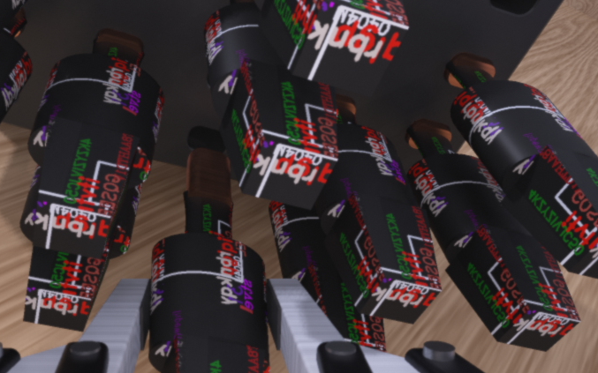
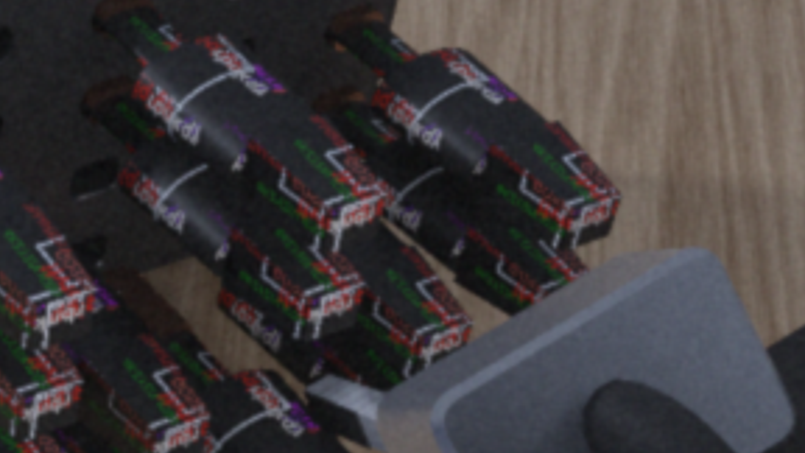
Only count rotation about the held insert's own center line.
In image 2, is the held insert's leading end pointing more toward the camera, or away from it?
Away
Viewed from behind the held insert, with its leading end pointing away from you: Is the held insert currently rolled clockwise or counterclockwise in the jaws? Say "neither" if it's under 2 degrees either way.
Clockwise
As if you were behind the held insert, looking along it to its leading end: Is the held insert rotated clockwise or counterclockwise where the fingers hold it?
Clockwise
